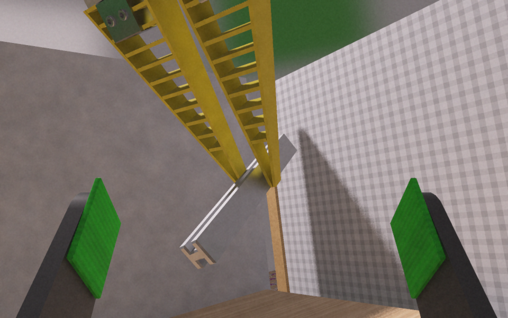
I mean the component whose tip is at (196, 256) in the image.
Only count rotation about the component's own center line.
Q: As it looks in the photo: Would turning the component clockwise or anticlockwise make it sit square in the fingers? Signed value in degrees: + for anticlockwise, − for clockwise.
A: -19

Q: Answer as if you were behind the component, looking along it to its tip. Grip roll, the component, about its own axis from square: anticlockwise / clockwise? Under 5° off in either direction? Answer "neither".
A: Clockwise

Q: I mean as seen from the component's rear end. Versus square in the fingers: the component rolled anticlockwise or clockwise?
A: Clockwise

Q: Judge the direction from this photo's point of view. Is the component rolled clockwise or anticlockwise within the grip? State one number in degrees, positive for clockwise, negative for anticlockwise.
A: -19
